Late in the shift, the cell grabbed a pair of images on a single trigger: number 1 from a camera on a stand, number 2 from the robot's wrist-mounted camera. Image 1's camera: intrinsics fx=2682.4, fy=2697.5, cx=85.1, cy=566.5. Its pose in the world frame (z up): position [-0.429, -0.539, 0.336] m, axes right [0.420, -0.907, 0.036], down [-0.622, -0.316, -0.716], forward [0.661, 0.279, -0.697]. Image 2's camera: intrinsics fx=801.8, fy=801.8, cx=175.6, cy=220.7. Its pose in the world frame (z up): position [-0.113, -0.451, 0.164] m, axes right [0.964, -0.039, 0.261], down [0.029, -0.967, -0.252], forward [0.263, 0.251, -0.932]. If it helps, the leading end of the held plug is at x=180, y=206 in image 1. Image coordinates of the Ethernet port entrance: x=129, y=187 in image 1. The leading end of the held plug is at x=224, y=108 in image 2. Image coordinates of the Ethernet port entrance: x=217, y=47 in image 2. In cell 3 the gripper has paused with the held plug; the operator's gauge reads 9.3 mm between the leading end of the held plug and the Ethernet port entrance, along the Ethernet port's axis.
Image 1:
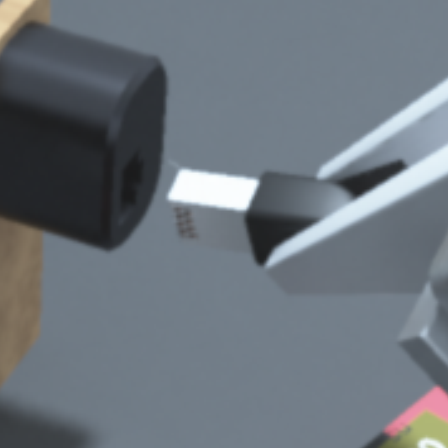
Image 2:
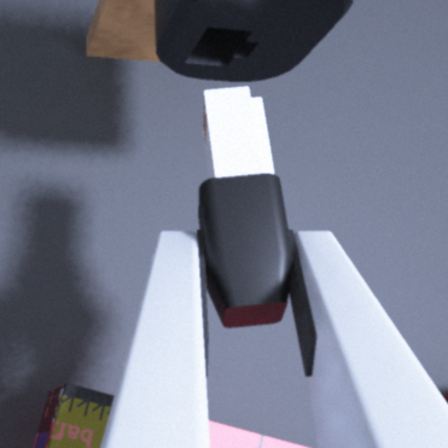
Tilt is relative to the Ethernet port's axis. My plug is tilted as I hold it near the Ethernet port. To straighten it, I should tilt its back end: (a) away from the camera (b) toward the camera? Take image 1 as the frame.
a

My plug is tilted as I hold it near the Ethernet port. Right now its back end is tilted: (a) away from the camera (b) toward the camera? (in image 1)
b

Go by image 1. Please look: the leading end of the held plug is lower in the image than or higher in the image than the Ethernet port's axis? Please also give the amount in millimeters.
0.6 mm lower

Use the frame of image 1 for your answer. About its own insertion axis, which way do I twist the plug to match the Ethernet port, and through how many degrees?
Clockwise, through 15 degrees.

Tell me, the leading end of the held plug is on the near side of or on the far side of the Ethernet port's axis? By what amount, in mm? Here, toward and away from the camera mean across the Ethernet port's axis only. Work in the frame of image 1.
1.9 mm to the far side

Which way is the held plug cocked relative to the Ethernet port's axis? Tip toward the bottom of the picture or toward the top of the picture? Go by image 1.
down
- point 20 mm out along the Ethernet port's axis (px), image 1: x=234, y=219
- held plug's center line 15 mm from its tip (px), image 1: x=259, y=218
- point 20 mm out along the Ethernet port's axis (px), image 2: x=224, y=170
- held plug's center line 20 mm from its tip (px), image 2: x=241, y=226
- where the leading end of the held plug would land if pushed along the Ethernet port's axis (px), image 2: x=221, y=53
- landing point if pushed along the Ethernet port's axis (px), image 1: x=131, y=192
